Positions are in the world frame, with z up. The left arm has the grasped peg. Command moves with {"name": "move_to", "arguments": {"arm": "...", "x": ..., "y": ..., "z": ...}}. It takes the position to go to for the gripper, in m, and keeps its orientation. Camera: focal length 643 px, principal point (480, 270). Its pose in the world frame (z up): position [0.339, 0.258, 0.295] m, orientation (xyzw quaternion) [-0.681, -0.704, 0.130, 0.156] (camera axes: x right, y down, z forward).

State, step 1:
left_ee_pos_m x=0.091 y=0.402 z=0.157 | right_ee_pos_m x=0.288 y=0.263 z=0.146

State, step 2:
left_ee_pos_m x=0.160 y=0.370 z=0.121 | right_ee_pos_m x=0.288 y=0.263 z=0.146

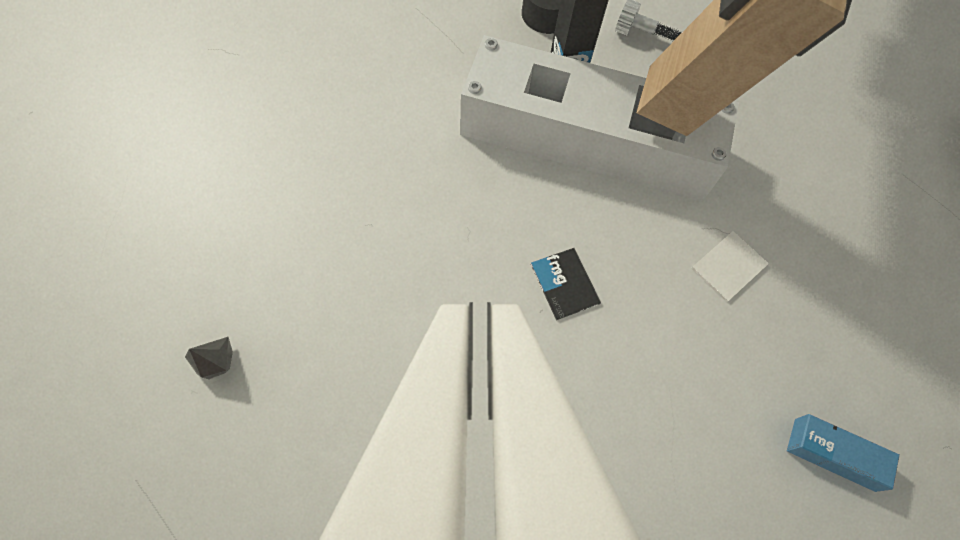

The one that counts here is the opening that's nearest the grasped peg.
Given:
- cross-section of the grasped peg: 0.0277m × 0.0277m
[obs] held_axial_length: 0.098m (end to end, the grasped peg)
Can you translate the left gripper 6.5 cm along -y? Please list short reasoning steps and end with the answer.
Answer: Now at x=0.160 y=0.370 z=0.121
Move by x=0.000 y=-0.065 z=0.000
x: 0.160 + 0.000 = 0.160
y: 0.370 - 0.065 = 0.305
z: 0.121 + 0.000 = 0.121
So: {"name": "move_to", "arguments": {"arm": "left", "x": 0.160, "y": 0.305, "z": 0.121}}
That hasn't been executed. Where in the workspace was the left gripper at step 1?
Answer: x=0.091 y=0.402 z=0.157
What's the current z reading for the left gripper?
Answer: 0.121
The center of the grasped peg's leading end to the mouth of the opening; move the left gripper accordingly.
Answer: {"name": "move_to", "arguments": {"arm": "left", "x": 0.160, "y": 0.370, "z": 0.112}}
